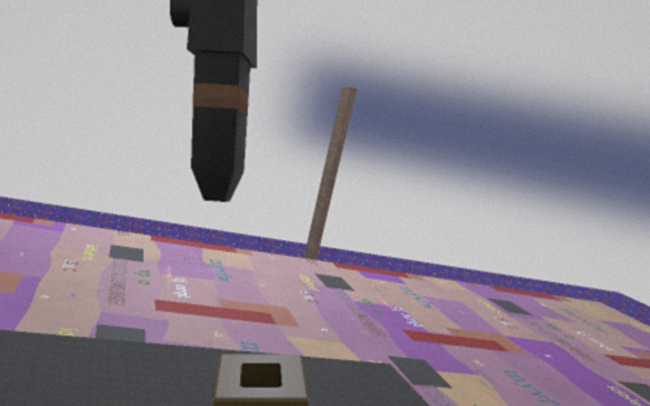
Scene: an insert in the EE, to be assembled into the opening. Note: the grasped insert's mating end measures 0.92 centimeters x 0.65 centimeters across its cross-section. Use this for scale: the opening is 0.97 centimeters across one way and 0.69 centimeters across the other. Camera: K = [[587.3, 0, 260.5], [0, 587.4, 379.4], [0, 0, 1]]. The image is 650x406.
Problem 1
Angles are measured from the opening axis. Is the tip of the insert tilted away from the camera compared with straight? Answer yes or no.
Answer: no

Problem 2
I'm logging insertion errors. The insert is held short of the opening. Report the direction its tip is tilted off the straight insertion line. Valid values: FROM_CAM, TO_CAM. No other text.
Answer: TO_CAM

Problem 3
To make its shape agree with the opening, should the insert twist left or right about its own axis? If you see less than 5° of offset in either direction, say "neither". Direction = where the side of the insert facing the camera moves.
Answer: right

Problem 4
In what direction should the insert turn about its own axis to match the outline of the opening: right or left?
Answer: right

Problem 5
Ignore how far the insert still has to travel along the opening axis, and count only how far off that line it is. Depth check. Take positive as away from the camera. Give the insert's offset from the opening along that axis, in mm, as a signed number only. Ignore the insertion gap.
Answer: +4.1

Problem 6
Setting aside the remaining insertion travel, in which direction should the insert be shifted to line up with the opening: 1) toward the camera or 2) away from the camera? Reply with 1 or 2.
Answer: 1

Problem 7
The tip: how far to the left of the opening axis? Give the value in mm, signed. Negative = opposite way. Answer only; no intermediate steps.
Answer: 6.6

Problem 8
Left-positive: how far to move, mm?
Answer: -6.6 mm

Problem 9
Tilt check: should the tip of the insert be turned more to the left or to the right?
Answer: right

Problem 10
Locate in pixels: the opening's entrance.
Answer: (261, 374)

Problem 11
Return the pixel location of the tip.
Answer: (217, 201)

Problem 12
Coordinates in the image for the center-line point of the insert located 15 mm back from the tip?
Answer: (222, 93)

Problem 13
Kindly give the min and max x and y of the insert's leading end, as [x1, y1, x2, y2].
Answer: [203, 199, 230, 202]

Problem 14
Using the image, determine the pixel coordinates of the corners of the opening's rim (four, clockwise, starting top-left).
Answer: (241, 362), (280, 362), (282, 387), (239, 387)

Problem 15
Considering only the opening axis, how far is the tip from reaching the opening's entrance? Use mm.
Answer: 27.7 mm

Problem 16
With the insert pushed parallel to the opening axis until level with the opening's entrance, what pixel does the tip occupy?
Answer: (222, 365)

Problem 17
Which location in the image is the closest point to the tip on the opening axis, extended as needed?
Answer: (261, 205)

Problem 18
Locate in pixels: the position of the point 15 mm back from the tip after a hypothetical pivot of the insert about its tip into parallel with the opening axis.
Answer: (213, 92)
